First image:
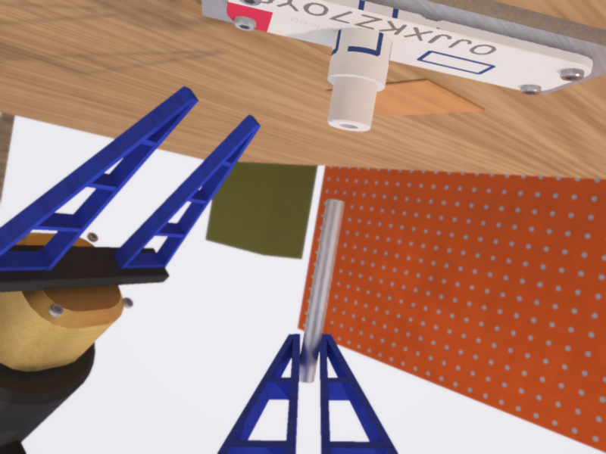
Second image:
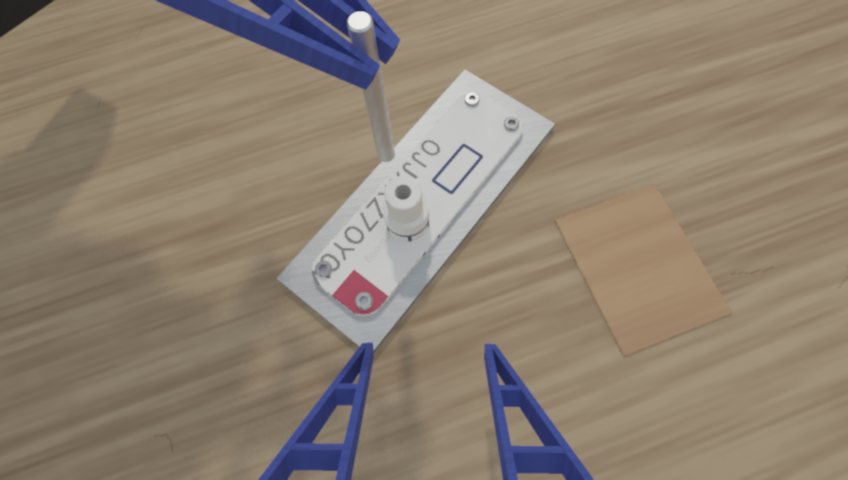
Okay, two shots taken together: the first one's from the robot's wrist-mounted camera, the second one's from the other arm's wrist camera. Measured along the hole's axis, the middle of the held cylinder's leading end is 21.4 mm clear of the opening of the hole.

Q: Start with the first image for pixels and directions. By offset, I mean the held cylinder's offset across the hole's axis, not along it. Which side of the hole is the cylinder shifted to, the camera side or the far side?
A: The camera side, 3.5 mm.

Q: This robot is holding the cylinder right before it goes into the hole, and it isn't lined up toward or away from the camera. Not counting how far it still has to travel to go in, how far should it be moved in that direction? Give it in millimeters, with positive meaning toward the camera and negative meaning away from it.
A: -3.5 mm

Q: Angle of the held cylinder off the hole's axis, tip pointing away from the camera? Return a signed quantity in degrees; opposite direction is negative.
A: 0.0

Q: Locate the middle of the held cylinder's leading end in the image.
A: [335, 200]

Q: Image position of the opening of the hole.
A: [348, 126]

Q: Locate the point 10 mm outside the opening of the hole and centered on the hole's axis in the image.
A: [342, 161]

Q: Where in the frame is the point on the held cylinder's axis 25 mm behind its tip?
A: [320, 288]

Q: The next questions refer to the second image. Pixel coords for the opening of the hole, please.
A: [402, 192]

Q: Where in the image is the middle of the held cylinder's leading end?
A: [386, 155]

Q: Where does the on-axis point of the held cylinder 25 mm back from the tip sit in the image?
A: [376, 102]

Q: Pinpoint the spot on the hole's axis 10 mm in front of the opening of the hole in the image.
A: [400, 177]

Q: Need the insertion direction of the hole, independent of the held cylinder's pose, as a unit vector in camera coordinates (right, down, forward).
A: [0.04, 0.35, 0.94]

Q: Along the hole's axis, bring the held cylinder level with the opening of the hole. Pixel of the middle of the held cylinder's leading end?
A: [393, 188]

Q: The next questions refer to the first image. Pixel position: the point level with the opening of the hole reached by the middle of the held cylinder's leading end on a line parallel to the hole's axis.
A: [348, 123]

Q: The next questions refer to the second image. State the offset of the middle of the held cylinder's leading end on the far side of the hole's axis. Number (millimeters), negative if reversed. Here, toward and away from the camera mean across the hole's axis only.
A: 2.0

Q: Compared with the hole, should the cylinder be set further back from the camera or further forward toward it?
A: Further forward

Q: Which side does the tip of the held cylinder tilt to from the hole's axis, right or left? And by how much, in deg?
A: 0.0°
